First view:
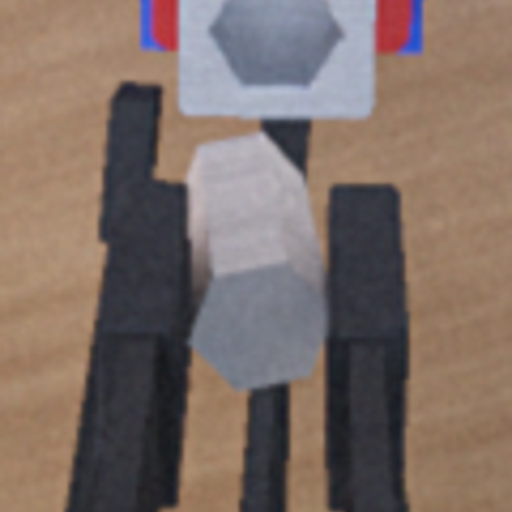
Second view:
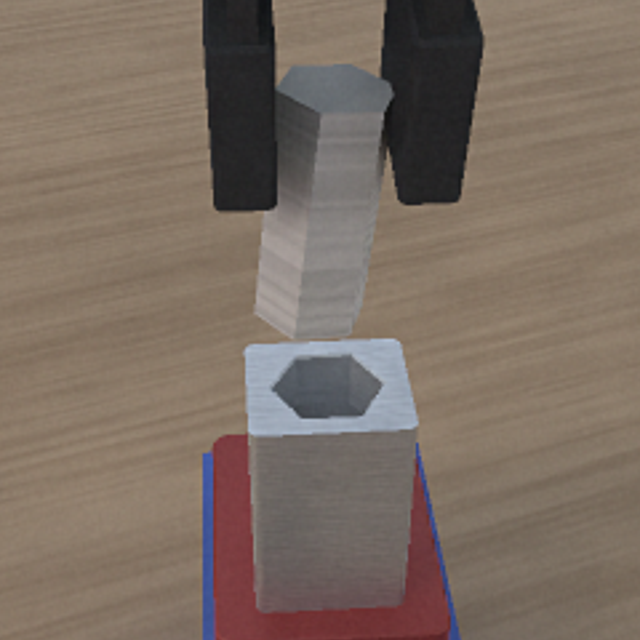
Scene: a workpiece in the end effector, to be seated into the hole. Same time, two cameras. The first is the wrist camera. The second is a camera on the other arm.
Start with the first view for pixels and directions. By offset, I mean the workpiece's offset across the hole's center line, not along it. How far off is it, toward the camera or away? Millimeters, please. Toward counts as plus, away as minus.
-9.8 mm
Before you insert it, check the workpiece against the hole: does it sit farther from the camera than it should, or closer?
Farther
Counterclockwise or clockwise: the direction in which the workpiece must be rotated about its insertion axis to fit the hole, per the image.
clockwise
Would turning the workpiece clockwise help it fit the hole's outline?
Yes.
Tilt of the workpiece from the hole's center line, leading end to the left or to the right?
Left
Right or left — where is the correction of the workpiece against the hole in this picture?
Right
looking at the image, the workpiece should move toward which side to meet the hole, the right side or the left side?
the right side
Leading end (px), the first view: [240, 189]
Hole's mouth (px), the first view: [276, 33]
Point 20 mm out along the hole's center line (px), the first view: [272, 104]
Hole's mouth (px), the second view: [327, 384]
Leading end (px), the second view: [308, 309]
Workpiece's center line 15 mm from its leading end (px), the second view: [323, 192]
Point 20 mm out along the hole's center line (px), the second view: [329, 253]
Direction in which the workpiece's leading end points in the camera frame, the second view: [-0.09, 0.77, 0.63]
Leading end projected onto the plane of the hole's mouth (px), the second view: [309, 434]
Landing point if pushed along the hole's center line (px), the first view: [246, 116]
